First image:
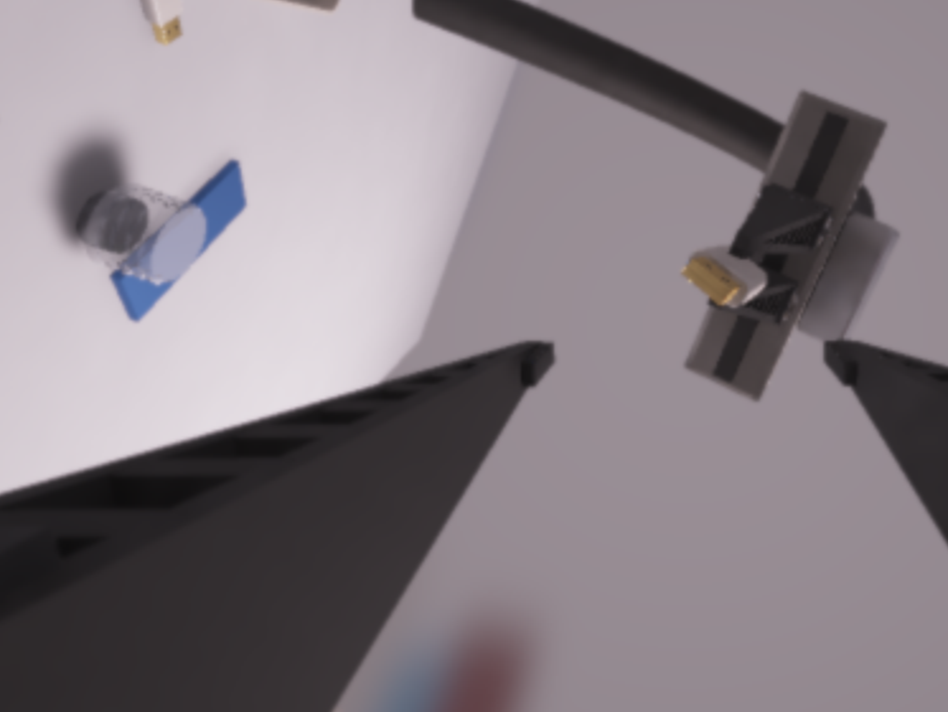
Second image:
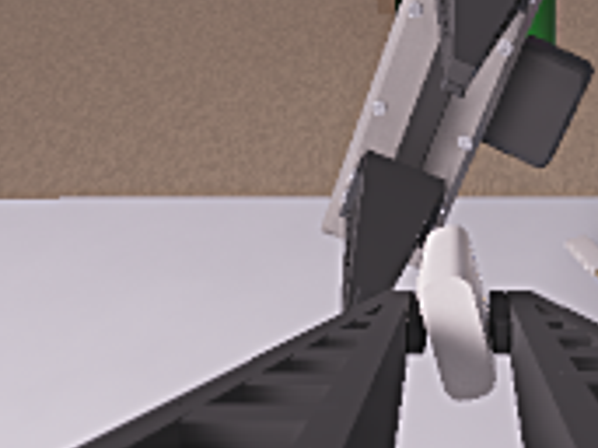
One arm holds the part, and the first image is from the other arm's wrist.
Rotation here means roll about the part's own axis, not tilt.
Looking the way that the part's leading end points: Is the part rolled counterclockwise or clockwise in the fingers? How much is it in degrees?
Counterclockwise, 15 degrees
